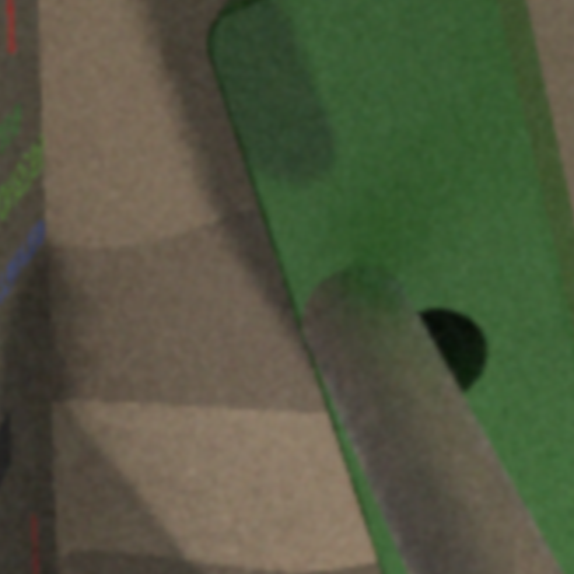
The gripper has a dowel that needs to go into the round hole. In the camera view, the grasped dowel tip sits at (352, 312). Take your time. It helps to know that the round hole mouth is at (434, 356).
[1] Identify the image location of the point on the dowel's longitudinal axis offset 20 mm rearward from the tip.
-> (423, 455)

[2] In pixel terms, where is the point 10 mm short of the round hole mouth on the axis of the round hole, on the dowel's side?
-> (423, 415)

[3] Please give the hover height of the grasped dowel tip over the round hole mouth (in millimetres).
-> 6.7 mm

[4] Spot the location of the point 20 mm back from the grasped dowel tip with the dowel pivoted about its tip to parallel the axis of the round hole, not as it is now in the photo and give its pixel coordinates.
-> (316, 441)

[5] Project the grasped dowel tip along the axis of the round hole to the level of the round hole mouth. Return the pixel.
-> (363, 276)

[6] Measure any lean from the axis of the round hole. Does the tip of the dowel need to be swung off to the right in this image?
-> Yes.

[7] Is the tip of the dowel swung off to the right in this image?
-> No.

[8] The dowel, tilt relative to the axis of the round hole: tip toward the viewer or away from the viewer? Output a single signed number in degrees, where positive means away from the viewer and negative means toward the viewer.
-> -1

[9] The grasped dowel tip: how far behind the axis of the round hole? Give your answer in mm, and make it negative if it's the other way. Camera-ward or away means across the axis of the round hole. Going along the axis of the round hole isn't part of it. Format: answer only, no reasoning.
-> -5.7
